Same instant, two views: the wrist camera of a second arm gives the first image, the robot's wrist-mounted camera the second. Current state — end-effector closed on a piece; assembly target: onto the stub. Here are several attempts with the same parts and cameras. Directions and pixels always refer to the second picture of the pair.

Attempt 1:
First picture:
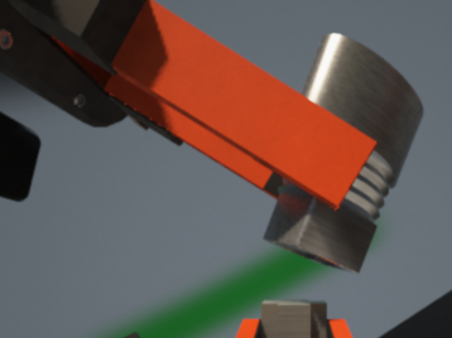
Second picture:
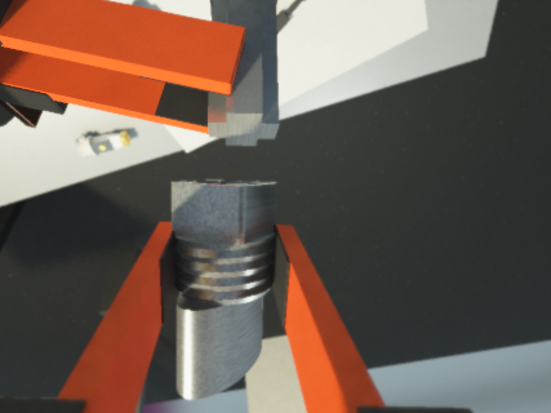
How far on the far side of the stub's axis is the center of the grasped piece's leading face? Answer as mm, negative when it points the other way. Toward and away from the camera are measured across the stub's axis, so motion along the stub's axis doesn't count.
5.1
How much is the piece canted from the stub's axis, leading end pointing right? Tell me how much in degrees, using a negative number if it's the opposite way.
0.1
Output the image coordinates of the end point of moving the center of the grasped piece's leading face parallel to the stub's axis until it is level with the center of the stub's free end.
(227, 137)
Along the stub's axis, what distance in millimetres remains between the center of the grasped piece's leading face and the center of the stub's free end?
16.6 mm

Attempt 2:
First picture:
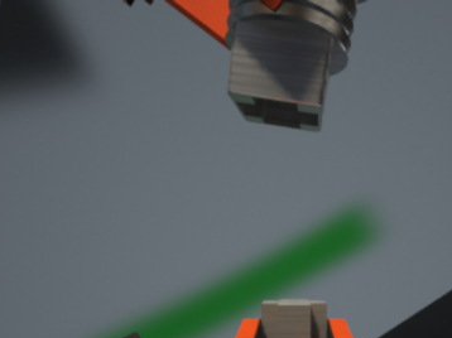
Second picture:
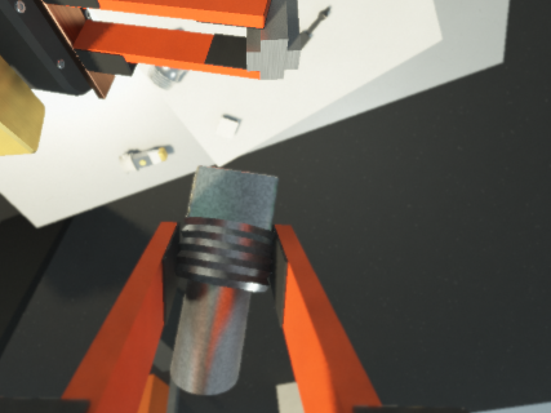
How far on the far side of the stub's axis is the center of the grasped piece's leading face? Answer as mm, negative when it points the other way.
-4.9
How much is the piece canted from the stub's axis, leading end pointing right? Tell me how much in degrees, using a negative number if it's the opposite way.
9.1
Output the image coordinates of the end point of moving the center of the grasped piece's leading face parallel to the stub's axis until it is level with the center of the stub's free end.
(240, 54)
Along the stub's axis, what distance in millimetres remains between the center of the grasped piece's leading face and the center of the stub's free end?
60.9 mm

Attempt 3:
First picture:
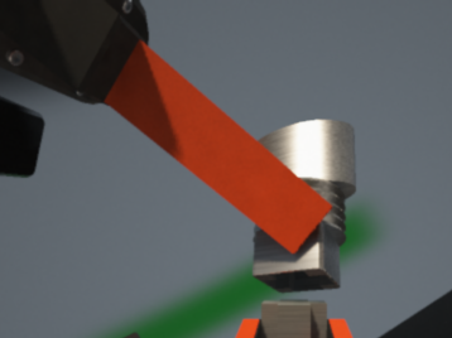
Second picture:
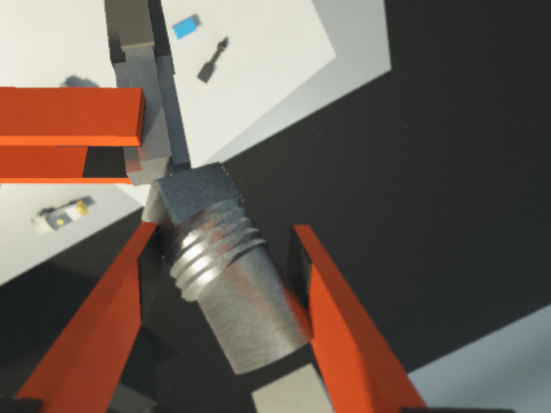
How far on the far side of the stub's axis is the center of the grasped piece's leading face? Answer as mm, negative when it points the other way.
1.4
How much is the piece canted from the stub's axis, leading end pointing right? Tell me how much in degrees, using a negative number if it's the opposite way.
-17.8
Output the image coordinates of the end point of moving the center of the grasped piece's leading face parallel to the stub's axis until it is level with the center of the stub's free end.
(176, 173)
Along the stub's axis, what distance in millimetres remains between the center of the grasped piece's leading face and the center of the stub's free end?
7.1 mm
